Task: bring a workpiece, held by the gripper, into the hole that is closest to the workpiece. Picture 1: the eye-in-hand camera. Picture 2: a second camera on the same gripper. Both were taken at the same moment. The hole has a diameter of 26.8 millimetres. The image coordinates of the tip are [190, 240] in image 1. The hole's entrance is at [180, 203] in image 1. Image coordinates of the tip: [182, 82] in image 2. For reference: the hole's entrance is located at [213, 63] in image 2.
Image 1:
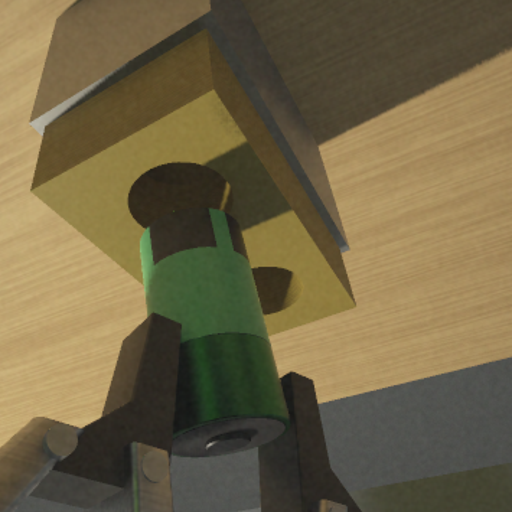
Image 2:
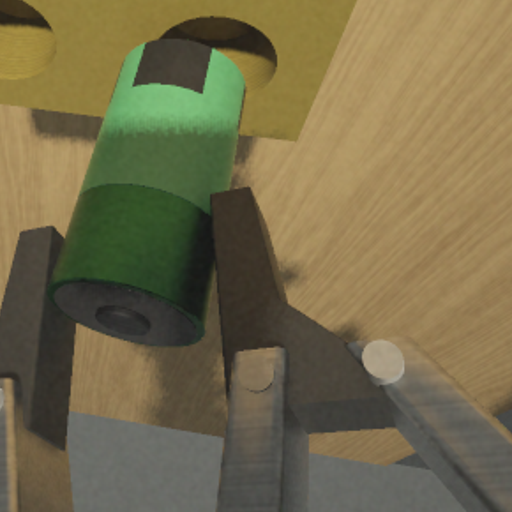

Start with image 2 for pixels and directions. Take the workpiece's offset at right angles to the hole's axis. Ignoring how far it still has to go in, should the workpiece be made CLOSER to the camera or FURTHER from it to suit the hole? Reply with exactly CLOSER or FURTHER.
FURTHER
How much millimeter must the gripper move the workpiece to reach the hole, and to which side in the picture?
6.1 mm to the right
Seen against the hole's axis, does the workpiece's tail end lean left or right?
Left
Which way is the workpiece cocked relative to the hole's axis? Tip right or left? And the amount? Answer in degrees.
Right, 6.9°
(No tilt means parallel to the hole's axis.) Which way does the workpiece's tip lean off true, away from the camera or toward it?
Toward
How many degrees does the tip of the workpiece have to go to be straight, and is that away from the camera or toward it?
2.5°, away from the camera
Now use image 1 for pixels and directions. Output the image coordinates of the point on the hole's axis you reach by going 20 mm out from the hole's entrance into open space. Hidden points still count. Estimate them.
[183, 264]
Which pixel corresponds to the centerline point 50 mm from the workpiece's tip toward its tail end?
[227, 439]
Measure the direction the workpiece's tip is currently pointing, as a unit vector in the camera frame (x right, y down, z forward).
[-0.15, -0.81, 0.57]
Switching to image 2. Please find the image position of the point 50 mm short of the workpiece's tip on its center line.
[123, 316]
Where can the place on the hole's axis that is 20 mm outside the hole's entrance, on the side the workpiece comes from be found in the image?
[209, 137]
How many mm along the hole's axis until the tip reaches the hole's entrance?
7.6 mm
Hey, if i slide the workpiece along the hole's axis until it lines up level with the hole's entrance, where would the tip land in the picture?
[184, 56]
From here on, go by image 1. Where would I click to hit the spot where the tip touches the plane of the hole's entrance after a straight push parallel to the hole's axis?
[189, 218]
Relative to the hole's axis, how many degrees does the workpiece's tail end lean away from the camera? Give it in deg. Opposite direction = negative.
4.2
